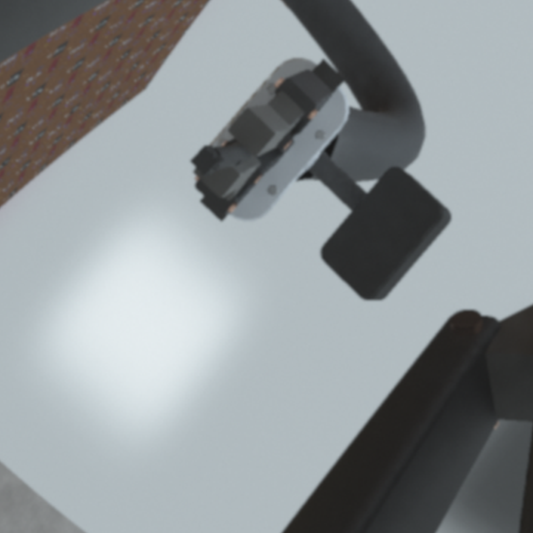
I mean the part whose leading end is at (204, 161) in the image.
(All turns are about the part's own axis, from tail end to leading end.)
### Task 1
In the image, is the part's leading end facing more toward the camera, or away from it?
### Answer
Toward
